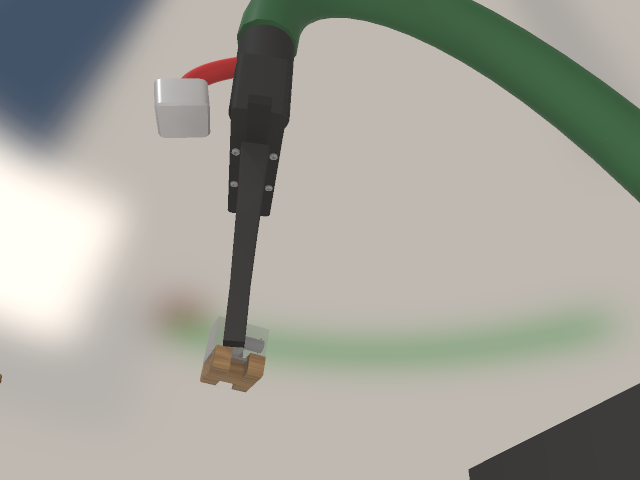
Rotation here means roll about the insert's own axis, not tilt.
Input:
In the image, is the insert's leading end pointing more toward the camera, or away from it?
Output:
toward
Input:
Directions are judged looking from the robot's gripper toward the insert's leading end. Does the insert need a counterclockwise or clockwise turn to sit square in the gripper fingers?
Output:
clockwise
